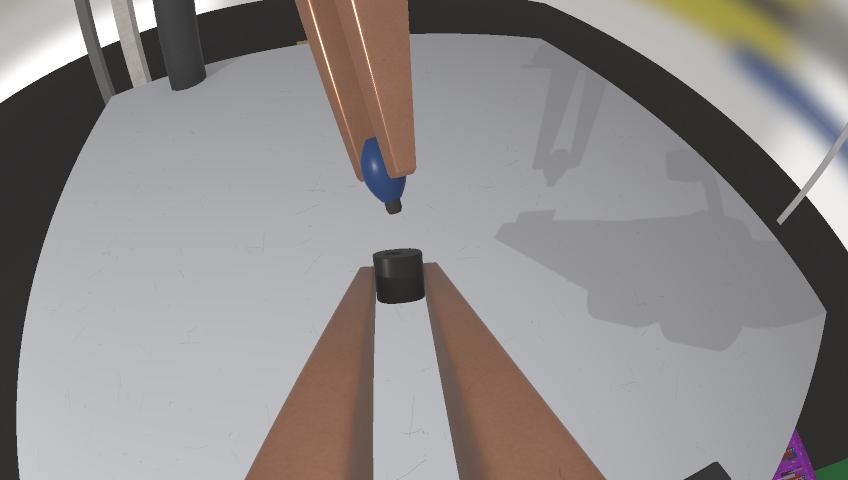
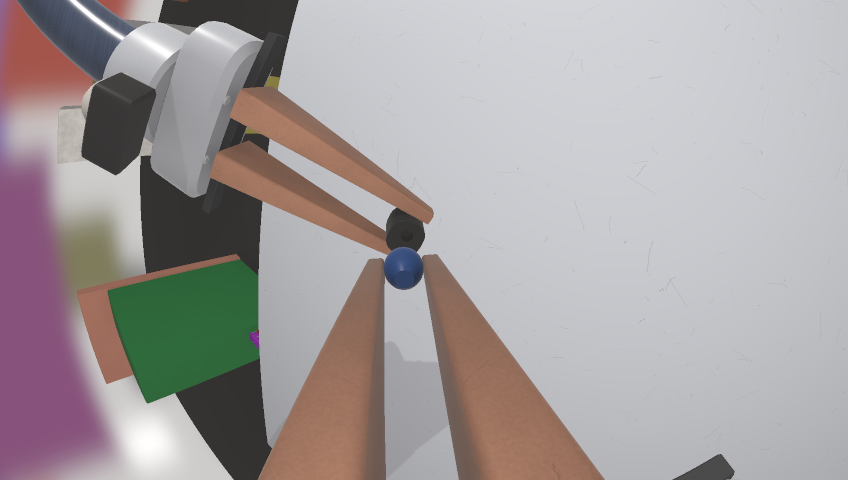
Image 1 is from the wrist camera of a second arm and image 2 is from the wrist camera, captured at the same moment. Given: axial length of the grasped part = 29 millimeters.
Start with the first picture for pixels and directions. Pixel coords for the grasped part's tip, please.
(395, 212)

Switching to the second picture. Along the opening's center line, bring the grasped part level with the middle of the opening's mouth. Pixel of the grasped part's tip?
(401, 237)

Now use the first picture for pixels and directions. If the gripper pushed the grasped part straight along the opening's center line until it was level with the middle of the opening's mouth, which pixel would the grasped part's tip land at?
(398, 253)

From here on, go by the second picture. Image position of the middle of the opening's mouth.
(407, 236)

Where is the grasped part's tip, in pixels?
(402, 254)

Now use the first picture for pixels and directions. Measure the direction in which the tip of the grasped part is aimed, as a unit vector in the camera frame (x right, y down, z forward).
[0.24, 0.92, 0.30]

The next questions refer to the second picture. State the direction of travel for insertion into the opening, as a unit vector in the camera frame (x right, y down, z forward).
[-0.09, -0.49, 0.87]

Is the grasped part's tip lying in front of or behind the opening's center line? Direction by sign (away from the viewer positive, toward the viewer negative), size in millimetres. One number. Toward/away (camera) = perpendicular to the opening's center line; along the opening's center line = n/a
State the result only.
0.7

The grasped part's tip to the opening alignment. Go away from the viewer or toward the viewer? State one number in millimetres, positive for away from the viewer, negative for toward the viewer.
-0.7

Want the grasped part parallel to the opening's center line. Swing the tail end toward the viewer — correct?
no

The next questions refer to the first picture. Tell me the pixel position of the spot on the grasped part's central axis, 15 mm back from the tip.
(384, 173)

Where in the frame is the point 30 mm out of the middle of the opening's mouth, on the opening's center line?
(386, 175)

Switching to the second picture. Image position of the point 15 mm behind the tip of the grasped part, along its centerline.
(403, 266)

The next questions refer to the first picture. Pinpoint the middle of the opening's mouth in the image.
(392, 253)
